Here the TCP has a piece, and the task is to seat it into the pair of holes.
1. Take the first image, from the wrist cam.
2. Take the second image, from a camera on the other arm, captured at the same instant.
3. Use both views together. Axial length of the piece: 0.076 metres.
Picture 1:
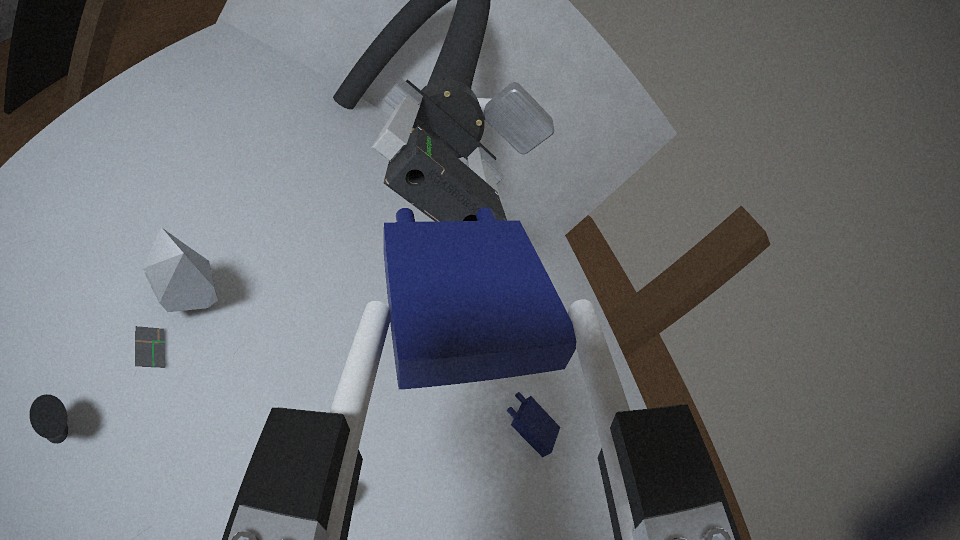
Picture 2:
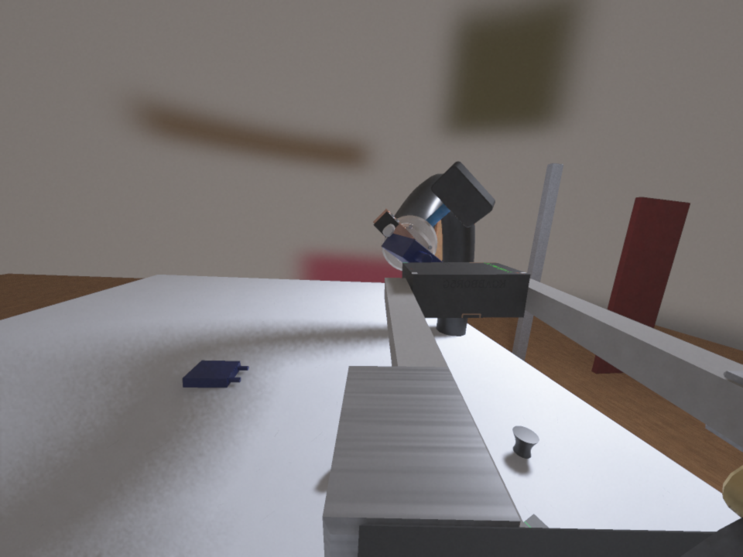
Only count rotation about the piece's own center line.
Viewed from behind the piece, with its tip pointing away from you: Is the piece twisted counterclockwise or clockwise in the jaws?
clockwise
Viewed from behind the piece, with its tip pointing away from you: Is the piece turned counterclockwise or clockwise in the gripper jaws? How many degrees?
clockwise, 10°
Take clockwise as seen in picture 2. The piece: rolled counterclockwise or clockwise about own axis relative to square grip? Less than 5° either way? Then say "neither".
counterclockwise
